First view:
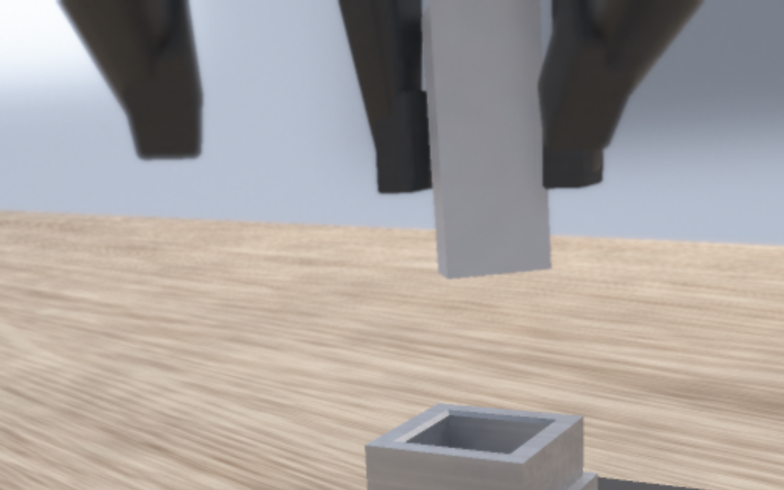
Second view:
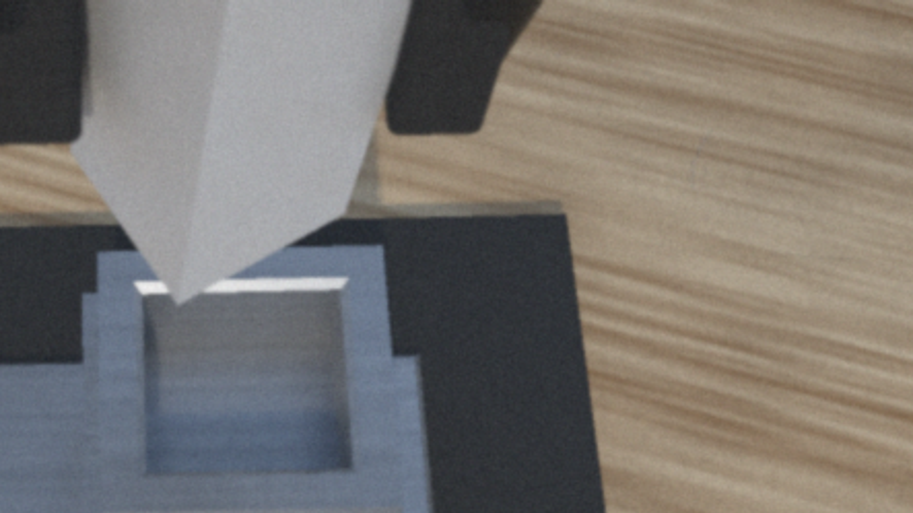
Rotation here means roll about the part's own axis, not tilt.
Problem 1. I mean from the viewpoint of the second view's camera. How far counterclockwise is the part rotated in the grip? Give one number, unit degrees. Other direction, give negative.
31

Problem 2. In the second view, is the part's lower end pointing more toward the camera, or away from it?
Away
